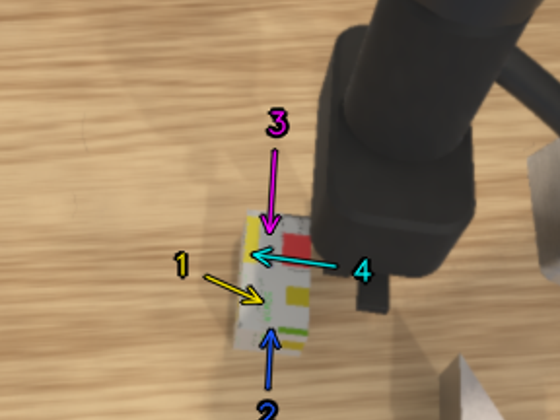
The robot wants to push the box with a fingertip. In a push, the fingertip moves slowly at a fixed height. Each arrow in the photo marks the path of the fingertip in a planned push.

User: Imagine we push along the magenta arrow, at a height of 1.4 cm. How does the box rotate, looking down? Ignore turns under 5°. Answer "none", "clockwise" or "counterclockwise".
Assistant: none
